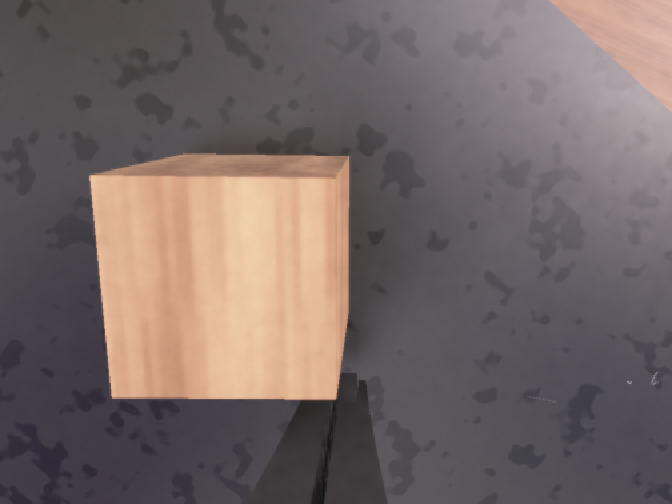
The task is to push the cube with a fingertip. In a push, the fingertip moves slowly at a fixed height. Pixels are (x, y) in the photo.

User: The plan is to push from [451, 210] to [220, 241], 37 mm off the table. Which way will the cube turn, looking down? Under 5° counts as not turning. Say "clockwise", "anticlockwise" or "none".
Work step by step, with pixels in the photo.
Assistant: In the photo, it goes mostly left.
The center of mass is at [248, 258]. Projected to the push's height, it's at [232, 277].
The push's line passes above the center of mass.
Pushing left, above the center of mass, turns it counterclockwise.
Answer: anticlockwise
